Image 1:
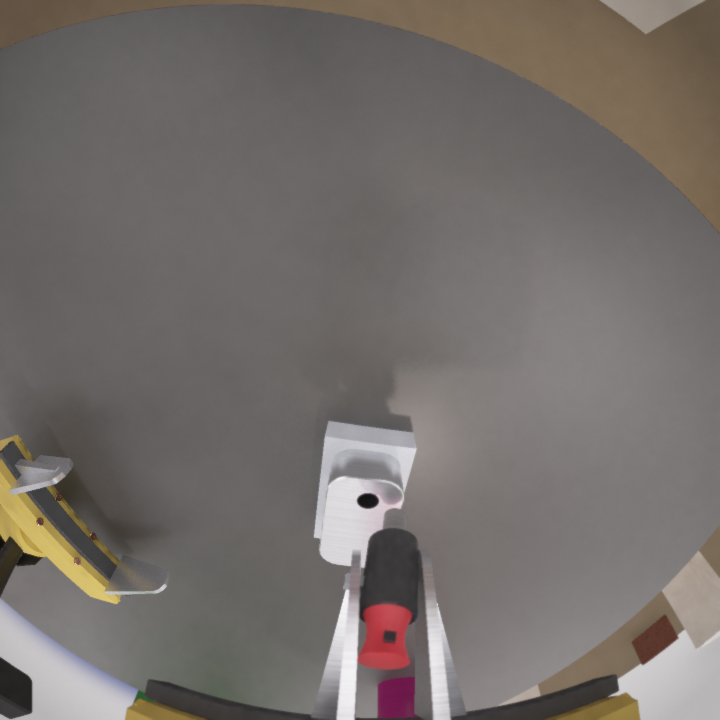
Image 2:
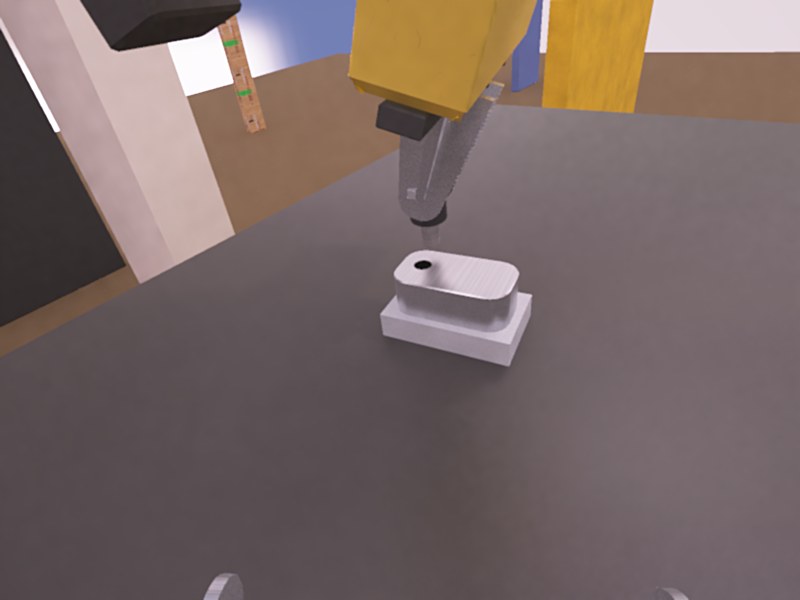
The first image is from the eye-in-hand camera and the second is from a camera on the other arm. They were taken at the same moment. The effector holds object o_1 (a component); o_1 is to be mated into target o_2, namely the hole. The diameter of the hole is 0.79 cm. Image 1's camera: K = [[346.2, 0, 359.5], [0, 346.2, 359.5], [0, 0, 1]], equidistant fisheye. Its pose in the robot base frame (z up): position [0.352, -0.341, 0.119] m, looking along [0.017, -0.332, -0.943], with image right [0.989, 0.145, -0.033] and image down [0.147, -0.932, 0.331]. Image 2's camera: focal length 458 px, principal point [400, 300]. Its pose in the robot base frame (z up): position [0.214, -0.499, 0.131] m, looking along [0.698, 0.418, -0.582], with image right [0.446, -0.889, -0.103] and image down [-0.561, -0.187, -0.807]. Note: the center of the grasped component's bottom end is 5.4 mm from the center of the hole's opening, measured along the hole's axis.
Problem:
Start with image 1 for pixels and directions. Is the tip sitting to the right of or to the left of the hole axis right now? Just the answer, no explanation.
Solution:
right

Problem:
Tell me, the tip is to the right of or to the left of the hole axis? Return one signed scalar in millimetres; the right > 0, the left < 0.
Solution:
+9

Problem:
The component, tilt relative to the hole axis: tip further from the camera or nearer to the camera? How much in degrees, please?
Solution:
0 degrees

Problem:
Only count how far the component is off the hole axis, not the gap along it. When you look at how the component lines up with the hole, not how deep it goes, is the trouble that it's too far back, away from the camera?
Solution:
Yes

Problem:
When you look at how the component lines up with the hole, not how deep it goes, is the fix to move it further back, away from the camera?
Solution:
No

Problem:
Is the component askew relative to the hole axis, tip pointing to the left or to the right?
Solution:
right

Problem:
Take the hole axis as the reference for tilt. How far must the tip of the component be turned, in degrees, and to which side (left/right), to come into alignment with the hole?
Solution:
5 degrees, left
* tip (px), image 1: [395, 515]
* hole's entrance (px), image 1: [367, 501]
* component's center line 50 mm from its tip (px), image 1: [384, 651]
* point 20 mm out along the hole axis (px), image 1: [367, 544]
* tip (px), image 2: [431, 243]
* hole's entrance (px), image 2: [422, 264]
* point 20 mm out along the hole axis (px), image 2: [419, 222]
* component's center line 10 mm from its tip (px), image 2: [429, 223]
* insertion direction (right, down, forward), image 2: [0.10, 0.81, 0.58]
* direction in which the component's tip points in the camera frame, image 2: [0.13, 0.75, 0.65]
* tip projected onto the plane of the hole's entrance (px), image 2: [432, 254]
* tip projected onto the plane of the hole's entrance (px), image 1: [394, 504]
